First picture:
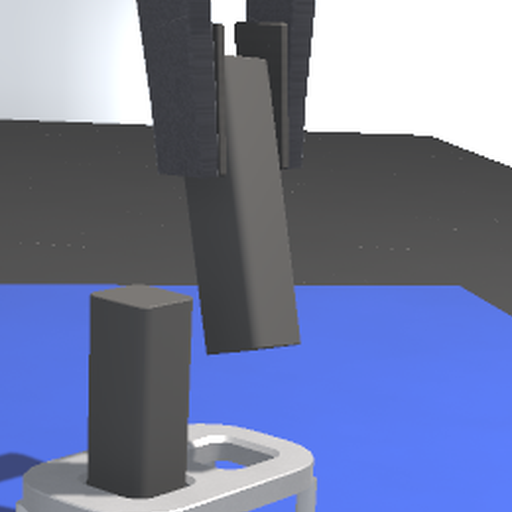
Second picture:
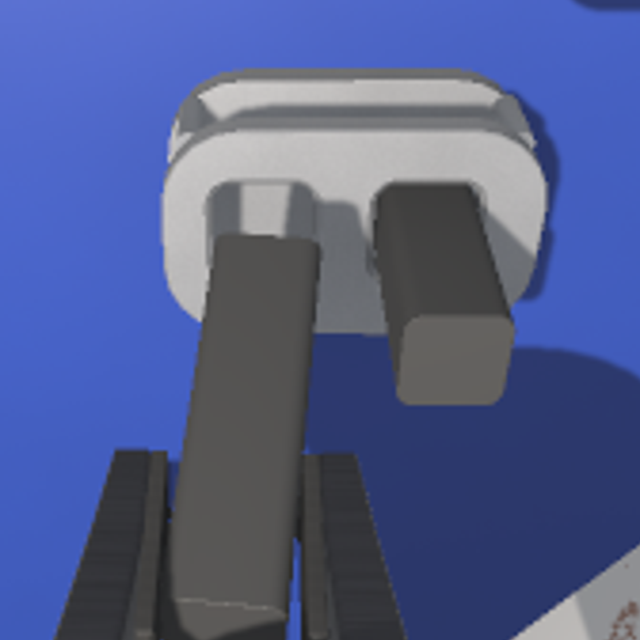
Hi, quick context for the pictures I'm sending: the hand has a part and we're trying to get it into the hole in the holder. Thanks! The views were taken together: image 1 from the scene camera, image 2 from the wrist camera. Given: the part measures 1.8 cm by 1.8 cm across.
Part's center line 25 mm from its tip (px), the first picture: [241, 245]
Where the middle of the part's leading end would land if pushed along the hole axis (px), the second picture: [266, 196]

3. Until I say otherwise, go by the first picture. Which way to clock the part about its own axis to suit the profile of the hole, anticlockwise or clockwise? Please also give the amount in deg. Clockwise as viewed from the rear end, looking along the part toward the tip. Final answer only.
1.3° anticlockwise
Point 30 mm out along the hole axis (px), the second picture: [263, 317]

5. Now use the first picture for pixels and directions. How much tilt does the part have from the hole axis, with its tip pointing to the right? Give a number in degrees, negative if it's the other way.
9.8

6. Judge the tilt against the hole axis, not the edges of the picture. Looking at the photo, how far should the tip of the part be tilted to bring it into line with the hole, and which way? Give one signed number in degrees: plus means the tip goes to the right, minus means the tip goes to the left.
-9.8°
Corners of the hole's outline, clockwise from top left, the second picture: [211, 186], [316, 186], [311, 277], [213, 277]
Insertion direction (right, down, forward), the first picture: [-0.08, 0.94, 0.33]

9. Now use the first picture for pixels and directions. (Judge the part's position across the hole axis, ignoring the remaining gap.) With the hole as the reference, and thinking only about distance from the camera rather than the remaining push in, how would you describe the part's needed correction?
Further from the camera
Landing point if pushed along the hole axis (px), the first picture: [248, 459]
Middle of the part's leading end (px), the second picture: [267, 271]
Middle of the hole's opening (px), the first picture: [225, 451]
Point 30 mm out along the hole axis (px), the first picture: [230, 334]
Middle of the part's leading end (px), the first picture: [253, 349]
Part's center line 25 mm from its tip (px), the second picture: [252, 388]

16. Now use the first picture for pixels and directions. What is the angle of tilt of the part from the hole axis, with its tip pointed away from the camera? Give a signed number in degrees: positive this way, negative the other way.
-15.2

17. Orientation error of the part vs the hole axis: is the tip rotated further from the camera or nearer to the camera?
Nearer
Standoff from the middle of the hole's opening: 27.8 mm
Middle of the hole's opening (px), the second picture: [262, 233]
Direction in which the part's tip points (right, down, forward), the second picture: [0.11, -0.86, 0.50]

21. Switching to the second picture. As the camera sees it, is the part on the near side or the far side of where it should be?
the near side

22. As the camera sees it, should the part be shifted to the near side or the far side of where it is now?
the far side
